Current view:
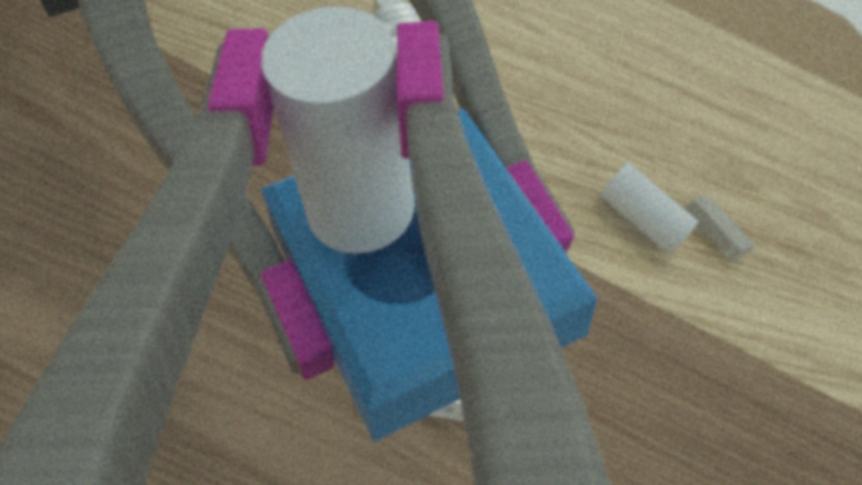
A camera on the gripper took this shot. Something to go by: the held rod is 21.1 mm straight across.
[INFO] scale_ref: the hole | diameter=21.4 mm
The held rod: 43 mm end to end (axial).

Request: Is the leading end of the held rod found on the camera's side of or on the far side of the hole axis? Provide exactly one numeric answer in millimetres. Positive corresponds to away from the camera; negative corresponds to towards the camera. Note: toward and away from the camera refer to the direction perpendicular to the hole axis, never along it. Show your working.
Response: Tip at (360, 207), hole at (398, 253)
Gap along the axis ≈ 3.3 mm
Pushed straight in, it lands at (361, 216)
Its miss has a component of 40.8 px away from the camera
Scale that way ≈ 4.25 px/mm
Offset = 40.8 / 4.25 = 9.6 mm
=> 9.6
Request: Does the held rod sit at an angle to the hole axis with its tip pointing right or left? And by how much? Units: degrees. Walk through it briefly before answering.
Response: Tip at (360, 207)
30 mm back along its center line: (339, 107)
If it were straight, that would be at (347, 106)
The difference has a component of 7.7 px left
At about 5.9 px/mm, that's 7.7 / 5.9 = 1.3 mm
Its rear end leans asin(1.3 / 30) = 2° that way, so its tip points right
=> Right, 2°
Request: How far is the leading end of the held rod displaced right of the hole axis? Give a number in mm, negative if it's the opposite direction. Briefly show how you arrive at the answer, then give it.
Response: Tip at (360, 207), hole at (398, 253)
Gap along the axis ≈ 3.3 mm
Pushed straight in, it lands at (361, 216)
Its miss has a component of 32.5 px left
Scale that way ≈ 5.08 px/mm
Offset = 32.5 / 5.08 = 6.4 mm
=> -6.4
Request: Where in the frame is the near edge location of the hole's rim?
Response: (404, 301)
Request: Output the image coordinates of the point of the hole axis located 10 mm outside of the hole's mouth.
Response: (396, 225)
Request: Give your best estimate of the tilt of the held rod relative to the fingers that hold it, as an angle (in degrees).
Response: 79°
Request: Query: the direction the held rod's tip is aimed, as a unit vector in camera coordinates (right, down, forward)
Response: [0.04, 0.61, 0.79]
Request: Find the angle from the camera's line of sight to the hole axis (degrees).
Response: 32°
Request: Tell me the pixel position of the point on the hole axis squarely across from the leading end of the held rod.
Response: (397, 244)
